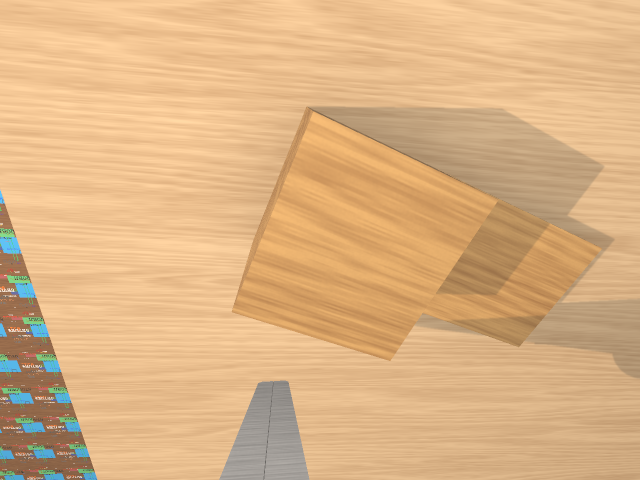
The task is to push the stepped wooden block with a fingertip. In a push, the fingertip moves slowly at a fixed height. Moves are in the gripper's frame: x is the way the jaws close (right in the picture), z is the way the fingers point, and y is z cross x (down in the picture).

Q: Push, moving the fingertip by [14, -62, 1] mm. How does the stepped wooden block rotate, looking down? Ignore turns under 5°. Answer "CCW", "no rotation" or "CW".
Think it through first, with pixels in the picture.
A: The push goes from [274, 386] to [312, 224].
In the picture, it goes mostly up.
The center of mass is at [386, 237]. Projected to the push's height, it's at [405, 266].
The push's line passes left of the center of mass.
Pushing up, left of the center of mass, turns it clockwise.
Answer: CW
